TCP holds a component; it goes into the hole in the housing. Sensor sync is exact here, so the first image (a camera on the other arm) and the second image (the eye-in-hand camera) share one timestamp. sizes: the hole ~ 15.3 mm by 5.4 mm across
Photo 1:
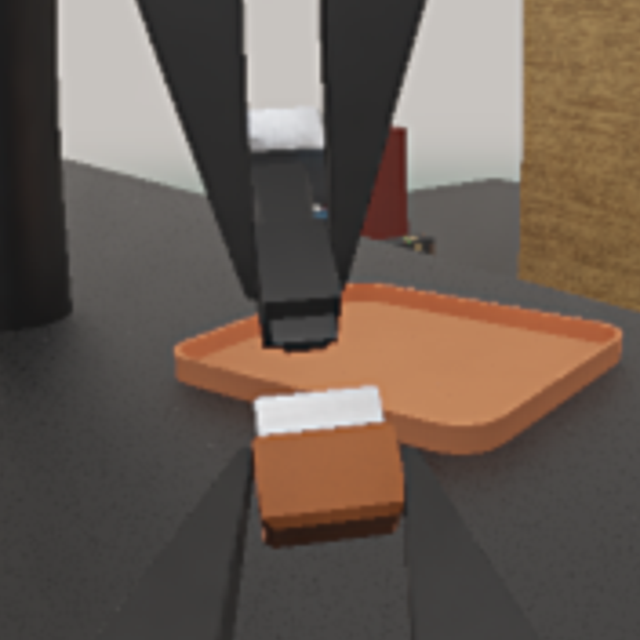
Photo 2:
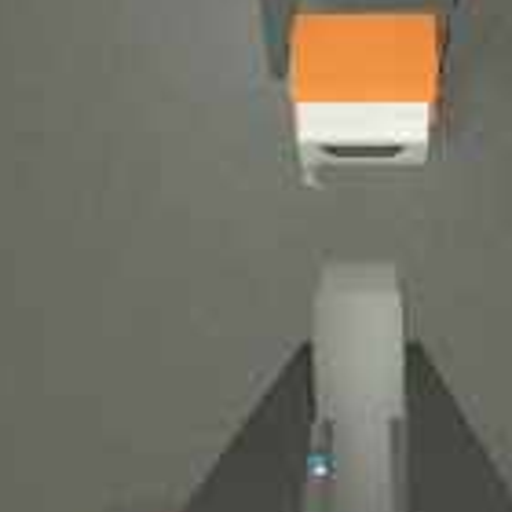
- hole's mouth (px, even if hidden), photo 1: (315, 406)
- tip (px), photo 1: (305, 346)
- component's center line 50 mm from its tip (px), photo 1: (274, 169)
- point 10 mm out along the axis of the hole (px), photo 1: (308, 357)
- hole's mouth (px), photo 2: (363, 152)
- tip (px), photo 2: (359, 261)
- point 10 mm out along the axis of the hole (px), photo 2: (363, 208)
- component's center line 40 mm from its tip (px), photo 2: (363, 492)
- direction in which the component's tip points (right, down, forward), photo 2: [-0.02, -0.99, 0.12]
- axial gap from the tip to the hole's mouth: 17 mm
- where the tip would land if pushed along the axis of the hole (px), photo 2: (359, 169)
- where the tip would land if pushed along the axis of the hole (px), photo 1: (317, 425)
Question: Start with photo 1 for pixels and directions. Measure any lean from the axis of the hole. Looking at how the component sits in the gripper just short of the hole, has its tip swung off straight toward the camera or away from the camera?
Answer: Its tip has swung 9° toward the camera.
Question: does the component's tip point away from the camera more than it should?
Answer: no
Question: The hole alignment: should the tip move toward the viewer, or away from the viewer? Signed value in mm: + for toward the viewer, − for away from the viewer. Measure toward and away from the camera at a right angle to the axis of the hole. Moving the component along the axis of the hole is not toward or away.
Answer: +9
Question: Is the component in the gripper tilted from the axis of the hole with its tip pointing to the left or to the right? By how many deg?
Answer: right, 1 degree
